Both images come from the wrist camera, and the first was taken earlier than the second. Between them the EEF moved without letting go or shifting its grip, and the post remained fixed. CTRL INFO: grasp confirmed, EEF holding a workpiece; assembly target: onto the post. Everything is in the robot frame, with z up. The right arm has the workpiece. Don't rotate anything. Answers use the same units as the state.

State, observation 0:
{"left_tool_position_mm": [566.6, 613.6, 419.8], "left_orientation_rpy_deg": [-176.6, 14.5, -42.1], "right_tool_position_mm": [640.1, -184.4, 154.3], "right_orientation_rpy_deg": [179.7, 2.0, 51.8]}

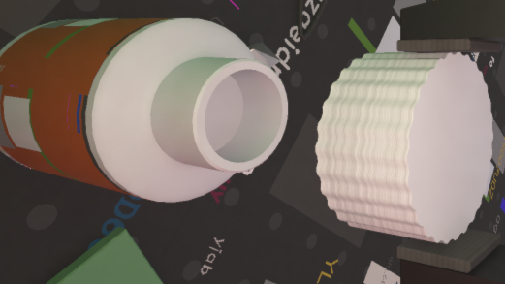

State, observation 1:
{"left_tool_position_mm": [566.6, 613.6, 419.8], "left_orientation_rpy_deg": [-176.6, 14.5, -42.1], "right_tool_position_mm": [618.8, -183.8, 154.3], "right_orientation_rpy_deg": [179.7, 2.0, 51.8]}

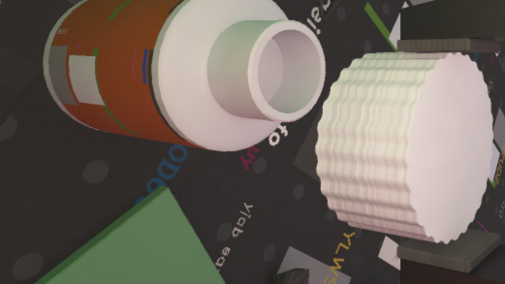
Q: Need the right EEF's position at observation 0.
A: [640.1, -184.4, 154.3]
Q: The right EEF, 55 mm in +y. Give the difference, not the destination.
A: [0.0, 55.0, 0.0]
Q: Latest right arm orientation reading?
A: [179.7, 2.0, 51.8]
